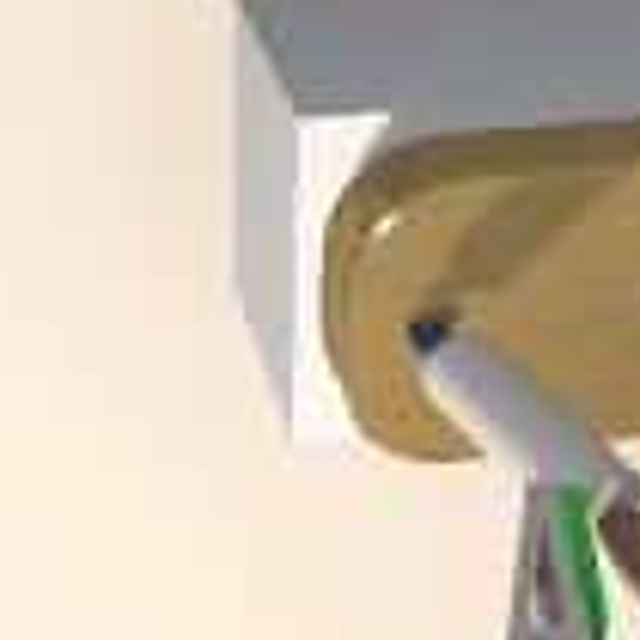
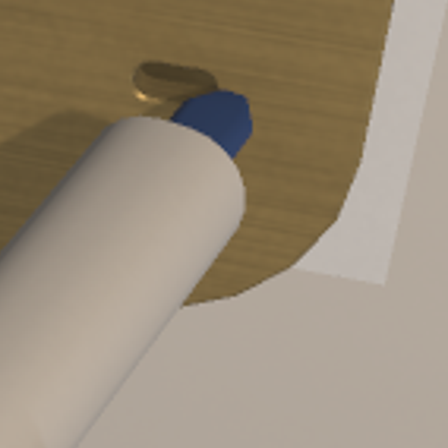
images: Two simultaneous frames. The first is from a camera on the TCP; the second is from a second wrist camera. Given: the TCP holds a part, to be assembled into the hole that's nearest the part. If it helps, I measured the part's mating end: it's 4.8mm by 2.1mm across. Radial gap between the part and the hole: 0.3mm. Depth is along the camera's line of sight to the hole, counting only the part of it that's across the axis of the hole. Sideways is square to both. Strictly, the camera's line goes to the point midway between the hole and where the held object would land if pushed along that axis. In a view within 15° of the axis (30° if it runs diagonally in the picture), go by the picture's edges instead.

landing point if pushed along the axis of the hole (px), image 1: (413, 321)

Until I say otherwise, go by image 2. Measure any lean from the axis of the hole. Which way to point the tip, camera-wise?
Away from the camera.

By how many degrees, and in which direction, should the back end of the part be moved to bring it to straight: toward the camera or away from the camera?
1.6°, toward the camera
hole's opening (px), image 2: (174, 85)
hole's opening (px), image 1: (443, 318)
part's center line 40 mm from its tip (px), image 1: (600, 502)

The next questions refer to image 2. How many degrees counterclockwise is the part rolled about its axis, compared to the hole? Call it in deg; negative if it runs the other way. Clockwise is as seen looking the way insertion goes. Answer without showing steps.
0.0
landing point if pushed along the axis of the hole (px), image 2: (233, 95)
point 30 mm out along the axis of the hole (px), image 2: (86, 372)
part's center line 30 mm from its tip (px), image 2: (30, 356)

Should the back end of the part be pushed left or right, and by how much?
Right, 13.2°

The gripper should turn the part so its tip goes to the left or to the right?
So the tip goes to the left.
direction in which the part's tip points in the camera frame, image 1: [-0.44, -0.37, 0.82]
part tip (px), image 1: (414, 323)
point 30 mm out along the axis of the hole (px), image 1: (522, 459)
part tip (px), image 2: (232, 98)
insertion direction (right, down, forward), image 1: [-0.22, -0.40, 0.89]

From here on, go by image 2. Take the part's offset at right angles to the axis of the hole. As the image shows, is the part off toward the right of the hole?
Yes

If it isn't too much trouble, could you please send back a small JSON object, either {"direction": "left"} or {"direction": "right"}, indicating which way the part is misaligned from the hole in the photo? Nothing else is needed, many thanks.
{"direction": "right"}

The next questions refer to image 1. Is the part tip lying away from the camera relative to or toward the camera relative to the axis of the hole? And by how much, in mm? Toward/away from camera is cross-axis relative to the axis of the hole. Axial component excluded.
toward, 1.6 mm

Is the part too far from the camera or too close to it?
Too close to the camera, by 1.6 mm.
